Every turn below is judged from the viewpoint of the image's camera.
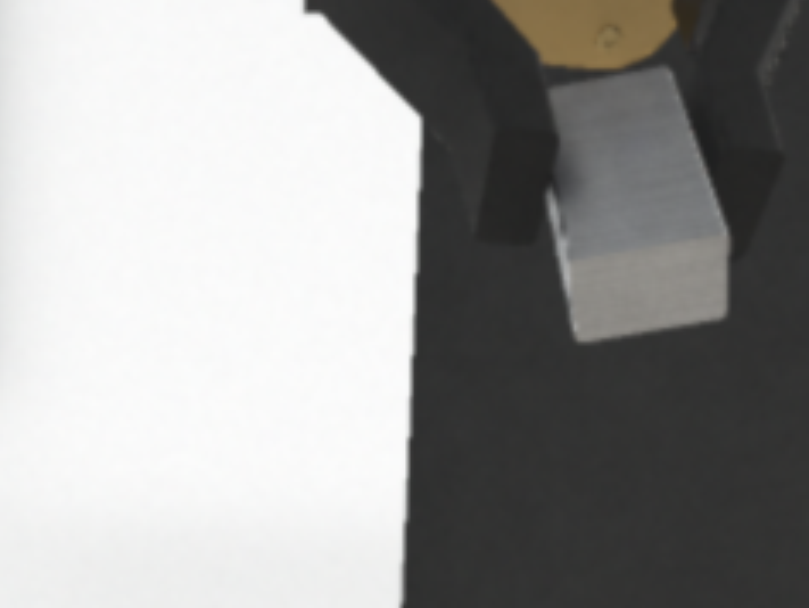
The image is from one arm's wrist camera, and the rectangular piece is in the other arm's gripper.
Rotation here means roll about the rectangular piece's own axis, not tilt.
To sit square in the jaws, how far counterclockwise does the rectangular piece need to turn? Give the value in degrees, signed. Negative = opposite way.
-18

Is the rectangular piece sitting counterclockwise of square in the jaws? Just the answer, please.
yes
